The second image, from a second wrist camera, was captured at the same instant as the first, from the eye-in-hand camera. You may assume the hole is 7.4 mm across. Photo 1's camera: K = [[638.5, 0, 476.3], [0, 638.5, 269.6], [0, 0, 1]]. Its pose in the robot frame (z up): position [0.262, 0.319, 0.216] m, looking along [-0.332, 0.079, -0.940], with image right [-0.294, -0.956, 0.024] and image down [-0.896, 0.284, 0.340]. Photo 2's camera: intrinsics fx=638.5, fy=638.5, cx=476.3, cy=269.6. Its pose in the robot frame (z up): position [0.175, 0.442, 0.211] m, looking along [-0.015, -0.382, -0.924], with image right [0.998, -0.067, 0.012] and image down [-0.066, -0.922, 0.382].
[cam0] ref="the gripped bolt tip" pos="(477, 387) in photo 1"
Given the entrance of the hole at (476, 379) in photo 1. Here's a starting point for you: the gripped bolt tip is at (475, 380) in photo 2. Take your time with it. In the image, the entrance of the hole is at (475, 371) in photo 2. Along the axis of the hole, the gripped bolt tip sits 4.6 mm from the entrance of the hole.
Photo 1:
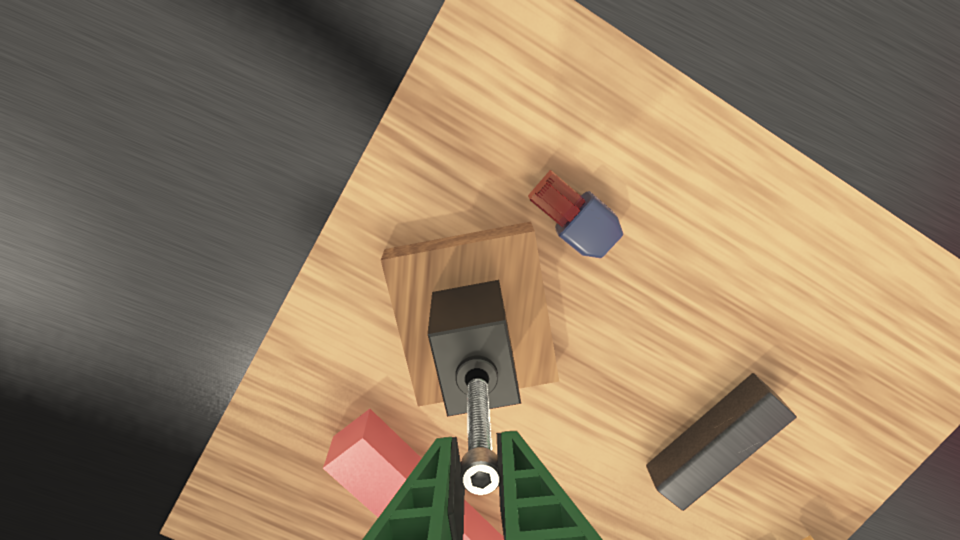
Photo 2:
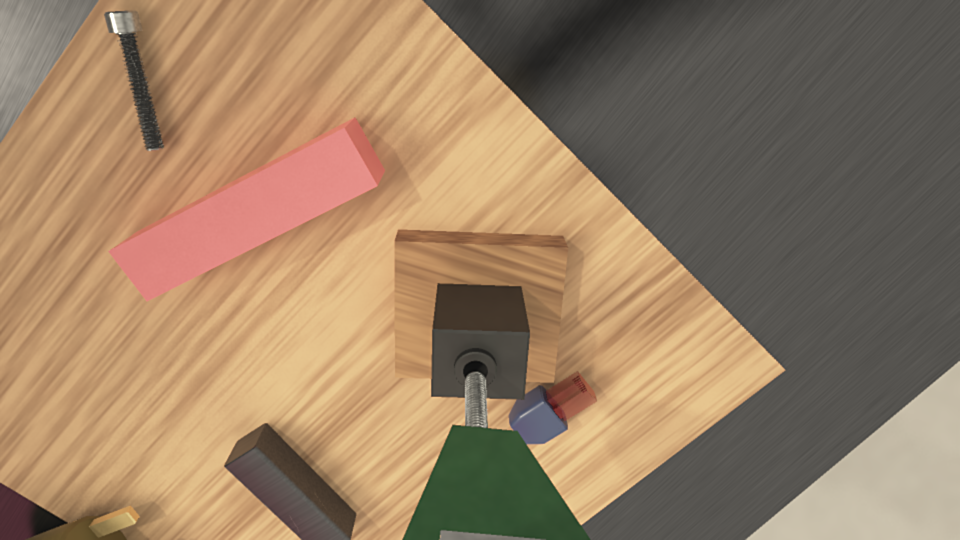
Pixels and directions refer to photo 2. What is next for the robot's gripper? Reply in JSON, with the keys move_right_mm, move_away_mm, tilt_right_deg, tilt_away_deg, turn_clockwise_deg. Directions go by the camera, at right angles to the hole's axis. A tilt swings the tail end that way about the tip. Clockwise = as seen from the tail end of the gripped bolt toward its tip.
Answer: {"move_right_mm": 0.0, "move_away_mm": -0.1, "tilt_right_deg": 0, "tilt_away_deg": 0, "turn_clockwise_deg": 0}
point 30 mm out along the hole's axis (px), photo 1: (479, 438)
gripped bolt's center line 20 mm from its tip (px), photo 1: (479, 426)
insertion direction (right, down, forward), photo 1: [-0.02, -0.34, 0.94]
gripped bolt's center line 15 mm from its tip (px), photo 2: (476, 410)
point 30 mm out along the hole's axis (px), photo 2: (476, 434)
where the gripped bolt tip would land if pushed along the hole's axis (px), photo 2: (475, 371)
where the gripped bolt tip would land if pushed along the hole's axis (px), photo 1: (477, 379)
